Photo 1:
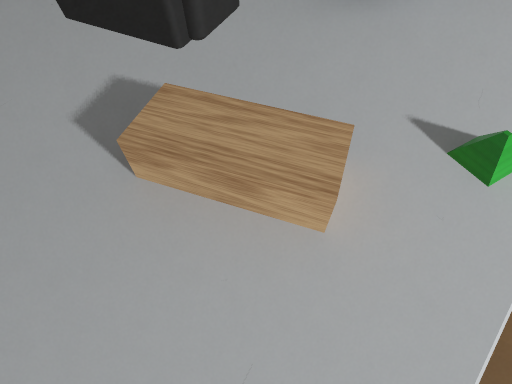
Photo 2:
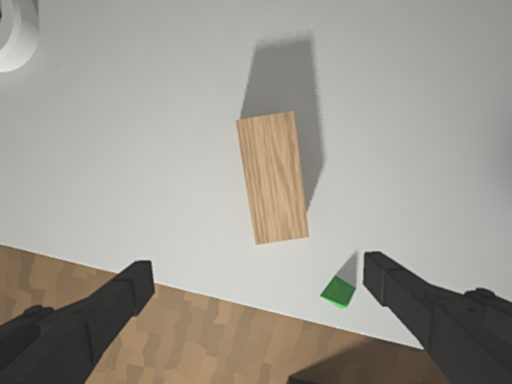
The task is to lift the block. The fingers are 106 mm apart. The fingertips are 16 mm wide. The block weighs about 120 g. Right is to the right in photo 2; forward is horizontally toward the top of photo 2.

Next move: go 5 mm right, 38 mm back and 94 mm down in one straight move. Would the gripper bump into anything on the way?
No.
